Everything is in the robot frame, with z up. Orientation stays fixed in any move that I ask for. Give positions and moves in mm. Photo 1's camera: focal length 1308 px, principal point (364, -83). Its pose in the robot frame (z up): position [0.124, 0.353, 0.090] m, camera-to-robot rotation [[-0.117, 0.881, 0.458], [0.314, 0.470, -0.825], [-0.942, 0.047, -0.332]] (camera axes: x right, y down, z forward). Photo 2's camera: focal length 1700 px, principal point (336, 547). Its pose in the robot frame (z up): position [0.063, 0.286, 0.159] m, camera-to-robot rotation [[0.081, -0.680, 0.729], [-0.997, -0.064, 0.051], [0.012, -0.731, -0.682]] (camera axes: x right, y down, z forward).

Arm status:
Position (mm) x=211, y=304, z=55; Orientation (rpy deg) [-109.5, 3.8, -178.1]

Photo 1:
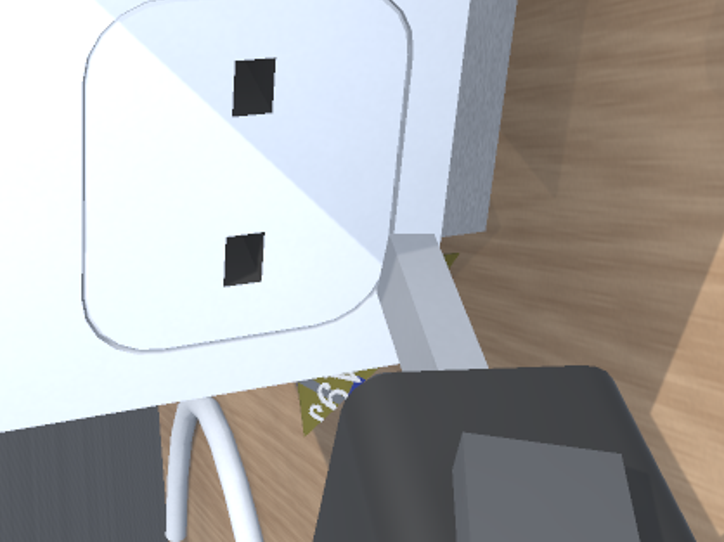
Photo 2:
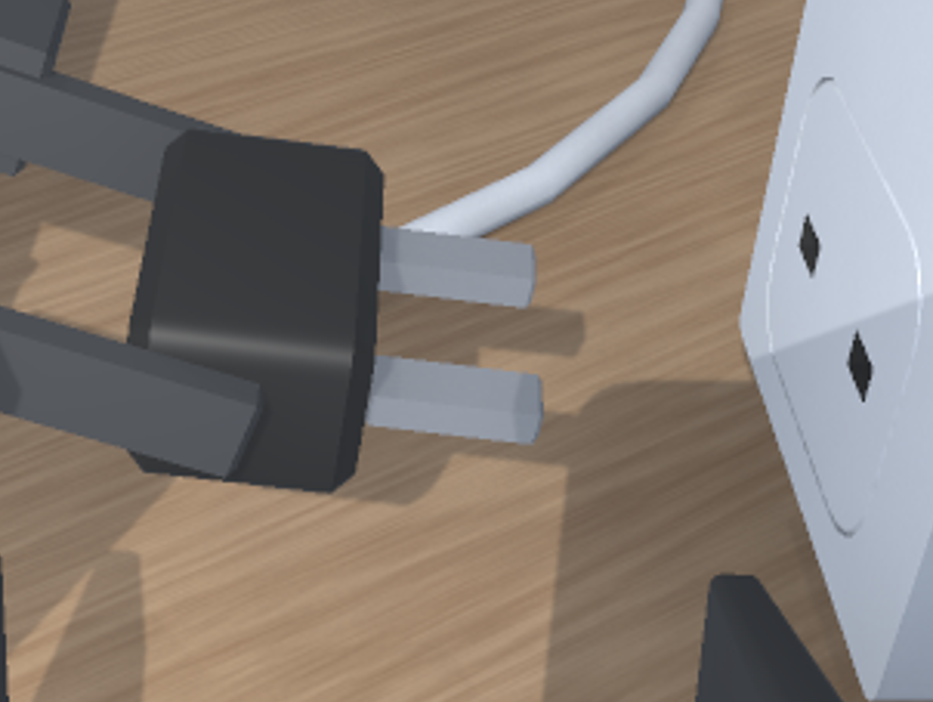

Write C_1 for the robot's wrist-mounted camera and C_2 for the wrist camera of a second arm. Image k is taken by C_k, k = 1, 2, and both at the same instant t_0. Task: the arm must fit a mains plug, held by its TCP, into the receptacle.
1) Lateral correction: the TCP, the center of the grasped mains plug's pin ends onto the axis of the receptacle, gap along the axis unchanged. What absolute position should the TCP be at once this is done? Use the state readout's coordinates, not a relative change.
x=211, y=304, z=59
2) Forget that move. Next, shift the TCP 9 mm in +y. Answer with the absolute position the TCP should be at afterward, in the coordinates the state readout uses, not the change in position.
x=211, y=313, z=55
